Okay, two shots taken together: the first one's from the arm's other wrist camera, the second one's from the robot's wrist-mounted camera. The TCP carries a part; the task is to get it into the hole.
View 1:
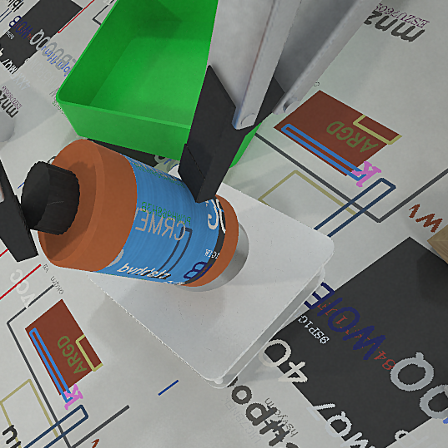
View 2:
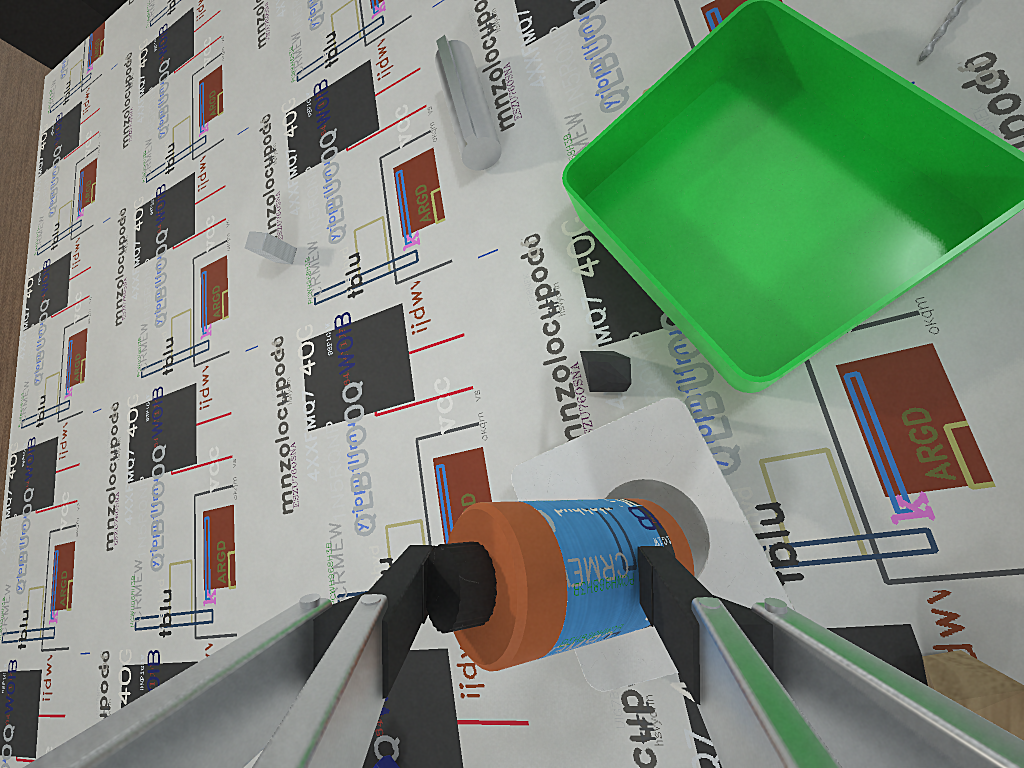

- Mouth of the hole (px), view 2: [648, 536]
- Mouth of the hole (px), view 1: [201, 250]
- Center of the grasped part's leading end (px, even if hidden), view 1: [199, 241]
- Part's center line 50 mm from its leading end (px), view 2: [554, 570]
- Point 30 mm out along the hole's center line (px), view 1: [192, 222]

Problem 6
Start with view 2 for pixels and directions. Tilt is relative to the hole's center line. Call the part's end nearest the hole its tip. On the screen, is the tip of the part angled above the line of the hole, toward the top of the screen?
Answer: No

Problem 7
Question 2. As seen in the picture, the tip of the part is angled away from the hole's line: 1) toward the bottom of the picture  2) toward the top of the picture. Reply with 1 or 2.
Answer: 1
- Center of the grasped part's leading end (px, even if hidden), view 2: [644, 557]
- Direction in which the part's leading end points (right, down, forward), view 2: [0.81, 0.13, 0.56]

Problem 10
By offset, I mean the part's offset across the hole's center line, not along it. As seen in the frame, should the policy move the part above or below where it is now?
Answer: Above
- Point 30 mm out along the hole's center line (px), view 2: [641, 549]

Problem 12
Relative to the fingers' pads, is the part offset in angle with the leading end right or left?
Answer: Right
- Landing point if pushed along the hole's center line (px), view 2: [648, 548]
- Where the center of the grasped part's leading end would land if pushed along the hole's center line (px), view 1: [205, 257]

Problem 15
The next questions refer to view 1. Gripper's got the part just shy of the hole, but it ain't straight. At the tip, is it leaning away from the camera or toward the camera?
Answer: Away

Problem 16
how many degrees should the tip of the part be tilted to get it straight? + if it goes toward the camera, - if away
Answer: +4°

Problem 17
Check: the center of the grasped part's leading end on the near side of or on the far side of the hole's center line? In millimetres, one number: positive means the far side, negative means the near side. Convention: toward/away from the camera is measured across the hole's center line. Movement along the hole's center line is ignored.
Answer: -5.5

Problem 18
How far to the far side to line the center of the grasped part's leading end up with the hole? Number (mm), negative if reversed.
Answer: 5.5
